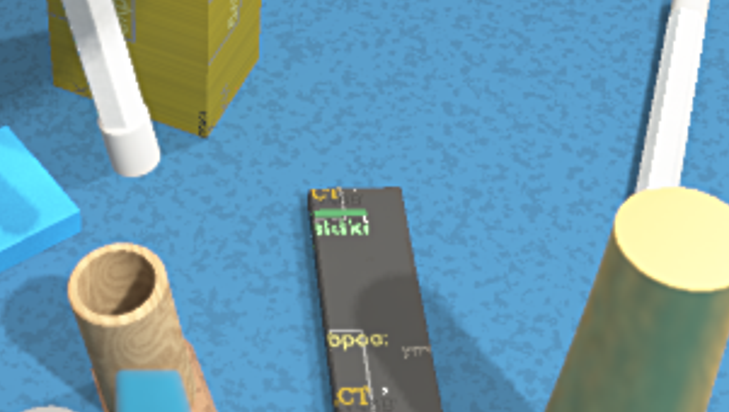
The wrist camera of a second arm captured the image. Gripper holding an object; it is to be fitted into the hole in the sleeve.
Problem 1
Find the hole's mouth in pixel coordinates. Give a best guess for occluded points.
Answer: (116, 282)

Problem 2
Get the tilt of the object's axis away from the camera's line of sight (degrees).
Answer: 48°

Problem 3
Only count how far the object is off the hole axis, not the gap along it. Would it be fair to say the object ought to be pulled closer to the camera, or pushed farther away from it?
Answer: pulled

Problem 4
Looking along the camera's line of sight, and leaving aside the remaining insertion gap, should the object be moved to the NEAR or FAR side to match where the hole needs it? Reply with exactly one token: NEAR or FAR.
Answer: NEAR

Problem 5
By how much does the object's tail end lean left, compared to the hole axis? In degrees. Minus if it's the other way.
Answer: 1

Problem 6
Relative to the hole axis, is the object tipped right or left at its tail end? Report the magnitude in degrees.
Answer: Left, 1°

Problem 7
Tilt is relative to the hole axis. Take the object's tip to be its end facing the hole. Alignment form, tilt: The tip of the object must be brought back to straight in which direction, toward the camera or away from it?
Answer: The tip must be brought back 7° away from the camera.

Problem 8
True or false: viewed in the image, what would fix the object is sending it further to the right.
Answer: False

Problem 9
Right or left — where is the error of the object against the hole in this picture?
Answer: Right

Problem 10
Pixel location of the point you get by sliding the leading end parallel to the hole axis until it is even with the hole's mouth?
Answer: (162, 257)

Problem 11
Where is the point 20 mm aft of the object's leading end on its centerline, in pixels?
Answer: (113, 85)

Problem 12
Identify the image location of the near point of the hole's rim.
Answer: (125, 314)

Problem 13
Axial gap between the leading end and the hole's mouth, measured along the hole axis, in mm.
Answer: 30.1 mm

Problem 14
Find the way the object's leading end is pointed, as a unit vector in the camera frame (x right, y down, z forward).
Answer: [0.24, 0.76, 0.61]

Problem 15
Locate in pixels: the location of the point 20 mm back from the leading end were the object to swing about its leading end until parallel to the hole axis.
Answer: (118, 92)

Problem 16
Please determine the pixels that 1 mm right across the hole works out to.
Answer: 4.9

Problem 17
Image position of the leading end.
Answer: (137, 163)
